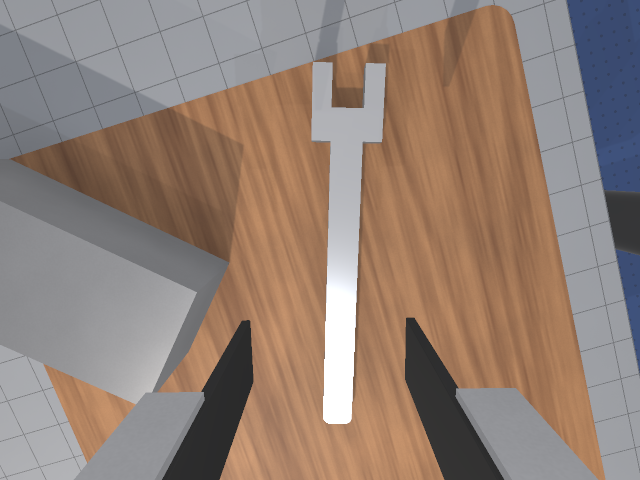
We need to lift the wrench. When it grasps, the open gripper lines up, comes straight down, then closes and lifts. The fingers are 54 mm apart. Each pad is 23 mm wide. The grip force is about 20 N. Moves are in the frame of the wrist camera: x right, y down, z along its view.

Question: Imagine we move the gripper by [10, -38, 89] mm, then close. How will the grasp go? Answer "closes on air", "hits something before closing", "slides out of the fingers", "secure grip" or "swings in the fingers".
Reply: secure grip
